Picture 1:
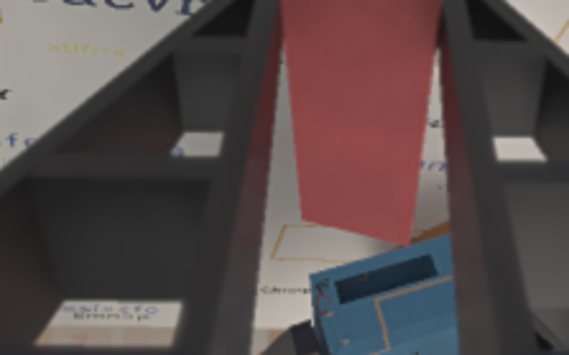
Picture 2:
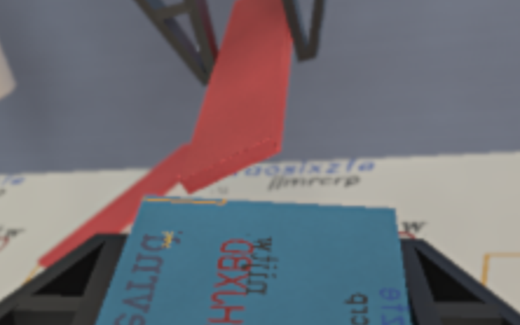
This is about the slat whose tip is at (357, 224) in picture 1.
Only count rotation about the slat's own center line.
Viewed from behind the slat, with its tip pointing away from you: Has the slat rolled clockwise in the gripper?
Yes
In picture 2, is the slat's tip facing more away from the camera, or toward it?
Toward
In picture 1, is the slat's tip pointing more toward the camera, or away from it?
Away
